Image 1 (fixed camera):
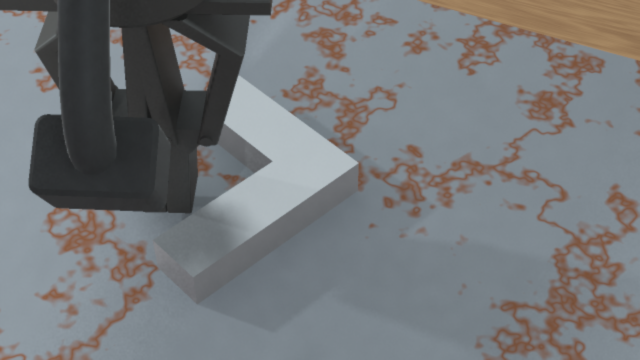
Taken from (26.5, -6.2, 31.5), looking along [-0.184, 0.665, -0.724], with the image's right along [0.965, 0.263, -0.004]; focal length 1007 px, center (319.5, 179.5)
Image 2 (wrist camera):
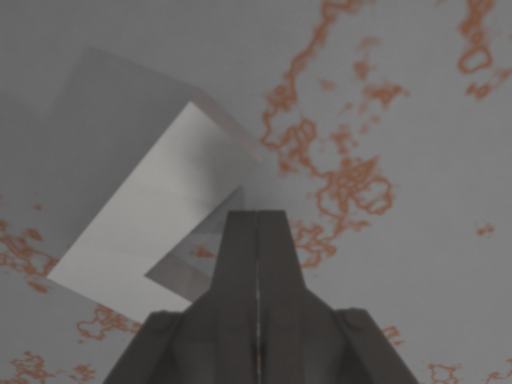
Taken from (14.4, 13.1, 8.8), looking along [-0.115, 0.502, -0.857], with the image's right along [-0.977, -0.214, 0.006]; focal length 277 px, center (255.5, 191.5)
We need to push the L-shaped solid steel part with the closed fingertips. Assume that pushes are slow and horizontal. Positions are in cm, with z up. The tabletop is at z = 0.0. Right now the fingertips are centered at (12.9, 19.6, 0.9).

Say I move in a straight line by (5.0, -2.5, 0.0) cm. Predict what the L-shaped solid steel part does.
It slides, and turns counterclockwise by about 45° (seen from above).
